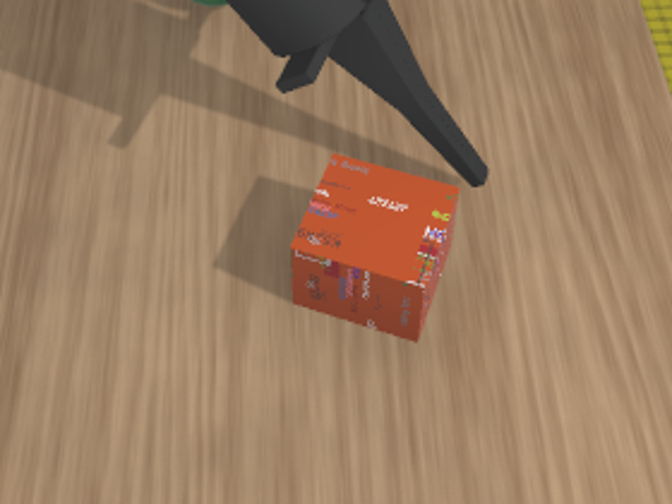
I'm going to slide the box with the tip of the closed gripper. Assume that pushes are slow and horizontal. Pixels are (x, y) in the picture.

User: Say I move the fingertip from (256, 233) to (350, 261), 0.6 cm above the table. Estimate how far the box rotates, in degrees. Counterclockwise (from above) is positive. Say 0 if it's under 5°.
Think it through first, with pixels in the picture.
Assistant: In the picture, it goes mostly right.
The center of mass is at (374, 246). Projected to the push's height, it's at (373, 267).
The push's line passes through the center of mass.
Pushing right, through the center of mass, slides it with almost no turn.
Answer: 0
